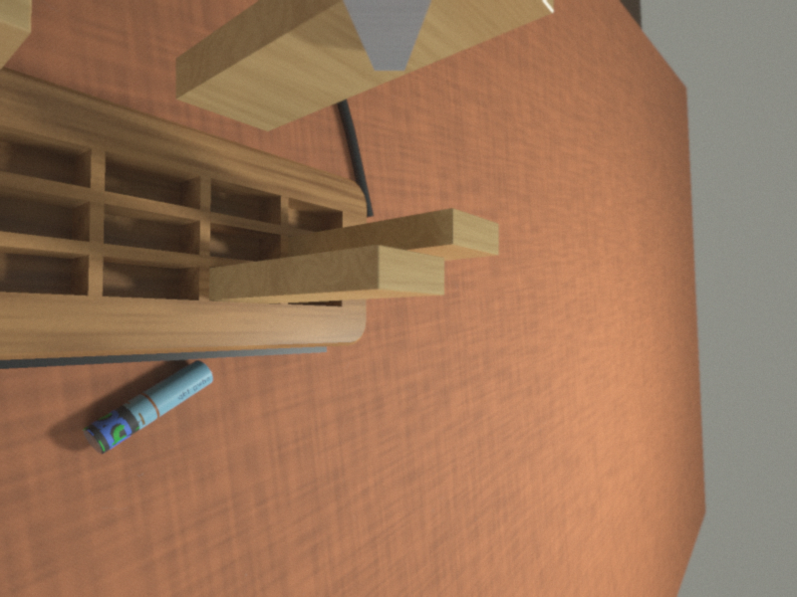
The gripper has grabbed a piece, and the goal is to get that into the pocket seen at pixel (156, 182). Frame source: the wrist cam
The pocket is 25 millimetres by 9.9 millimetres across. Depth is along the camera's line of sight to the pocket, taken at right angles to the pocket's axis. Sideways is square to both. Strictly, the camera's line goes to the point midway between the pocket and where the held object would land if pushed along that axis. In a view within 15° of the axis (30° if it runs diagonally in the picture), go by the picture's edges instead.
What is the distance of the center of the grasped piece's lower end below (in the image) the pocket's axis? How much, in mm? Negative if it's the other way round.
-11.0
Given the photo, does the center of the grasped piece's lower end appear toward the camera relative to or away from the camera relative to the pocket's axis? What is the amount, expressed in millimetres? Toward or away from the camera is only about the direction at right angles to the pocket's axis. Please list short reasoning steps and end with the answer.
Tip at (225,97), pocket at (156,182)
Gap along the axis ≈ 25.3 mm
Pushed straight in, it lands at (173,124)
Its miss has a component of 45.2 px away from the camera
Scale that way ≈ 3.31 px/mm
Offset = 45.2 / 3.31 = 13.7 mm
Answer: Away, 13.7 mm
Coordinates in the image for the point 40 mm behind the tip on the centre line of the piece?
(342,35)
